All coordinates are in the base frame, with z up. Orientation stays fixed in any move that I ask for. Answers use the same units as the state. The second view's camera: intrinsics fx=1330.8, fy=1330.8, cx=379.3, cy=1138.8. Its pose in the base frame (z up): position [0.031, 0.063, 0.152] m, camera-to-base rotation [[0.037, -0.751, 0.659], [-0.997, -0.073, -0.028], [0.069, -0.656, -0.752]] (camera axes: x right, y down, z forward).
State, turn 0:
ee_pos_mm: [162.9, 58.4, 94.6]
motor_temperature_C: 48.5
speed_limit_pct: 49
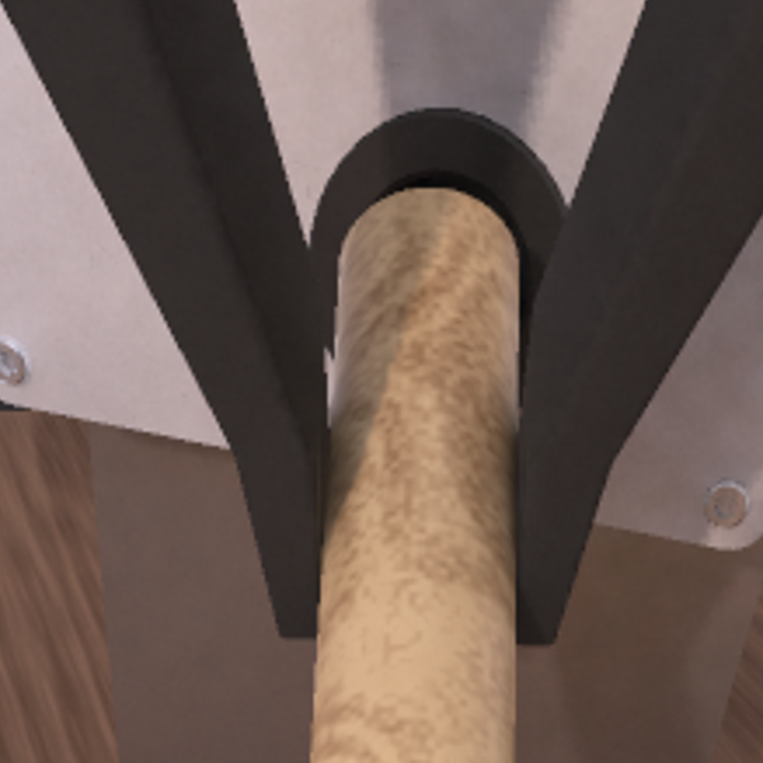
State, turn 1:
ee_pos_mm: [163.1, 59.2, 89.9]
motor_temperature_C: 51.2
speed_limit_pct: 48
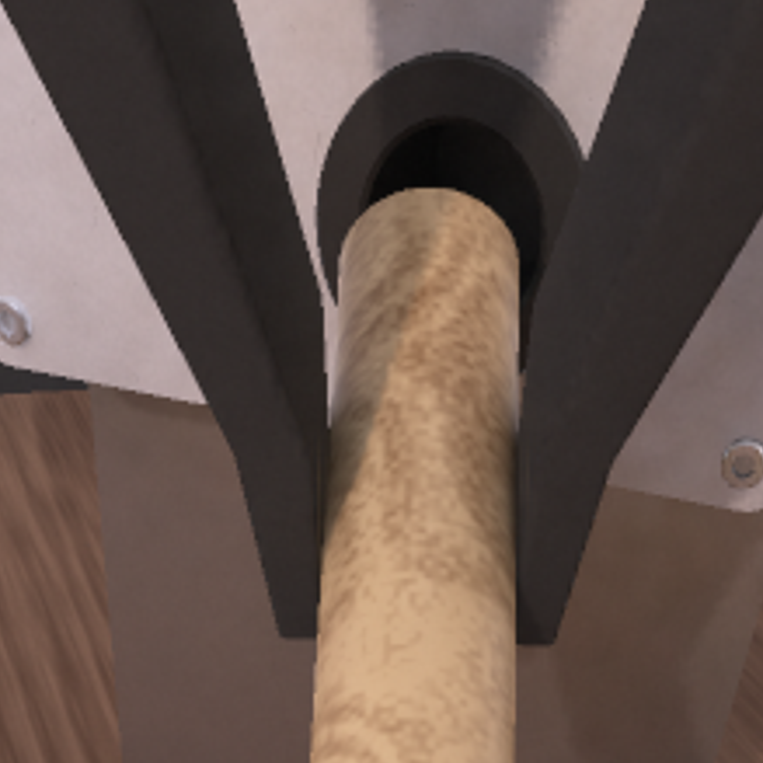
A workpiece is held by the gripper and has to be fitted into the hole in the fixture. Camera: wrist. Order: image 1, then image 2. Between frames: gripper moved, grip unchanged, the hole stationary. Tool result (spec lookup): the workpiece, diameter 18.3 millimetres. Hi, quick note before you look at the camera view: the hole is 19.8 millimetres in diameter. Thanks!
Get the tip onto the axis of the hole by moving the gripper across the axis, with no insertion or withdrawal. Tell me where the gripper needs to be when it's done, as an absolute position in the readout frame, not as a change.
[163.4, 60.5, 89.9]
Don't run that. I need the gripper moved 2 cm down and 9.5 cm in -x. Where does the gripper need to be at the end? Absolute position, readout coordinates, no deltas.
[68.1, 59.2, 69.9]
